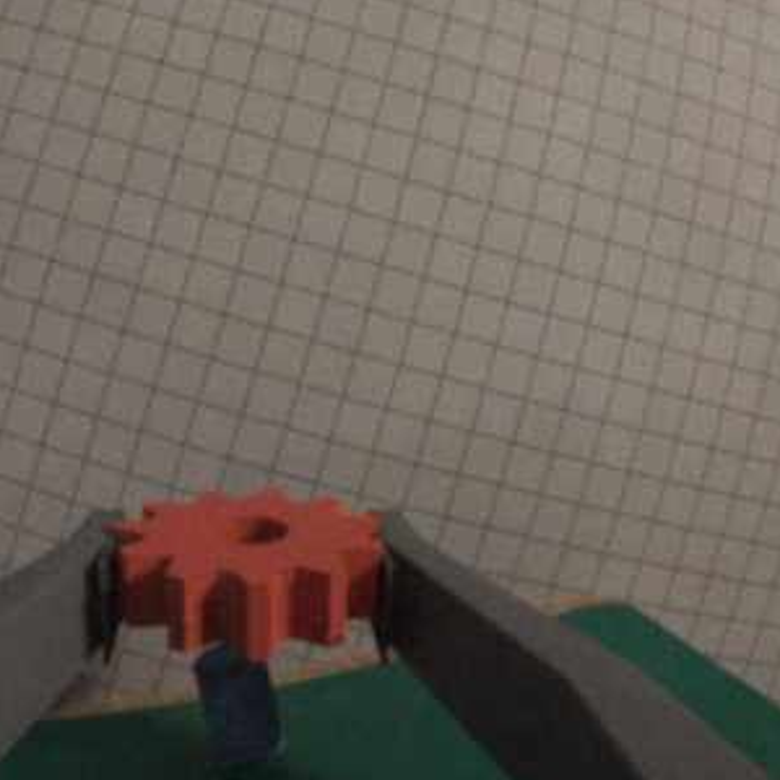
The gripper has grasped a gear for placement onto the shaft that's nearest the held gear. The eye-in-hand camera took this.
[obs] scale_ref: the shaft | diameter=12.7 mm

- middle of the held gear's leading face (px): [248, 598]
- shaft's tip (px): [226, 651]
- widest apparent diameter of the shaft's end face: 58 px
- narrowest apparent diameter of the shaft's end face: 18 px
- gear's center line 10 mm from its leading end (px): [248, 544]
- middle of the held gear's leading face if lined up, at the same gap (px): [214, 601]
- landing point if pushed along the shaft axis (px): [259, 649]
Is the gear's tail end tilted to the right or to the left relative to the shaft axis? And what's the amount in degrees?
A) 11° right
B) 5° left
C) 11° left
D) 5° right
A
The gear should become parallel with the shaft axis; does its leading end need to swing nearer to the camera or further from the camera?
nearer
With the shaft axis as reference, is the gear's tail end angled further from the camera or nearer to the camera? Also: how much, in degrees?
nearer, 10°
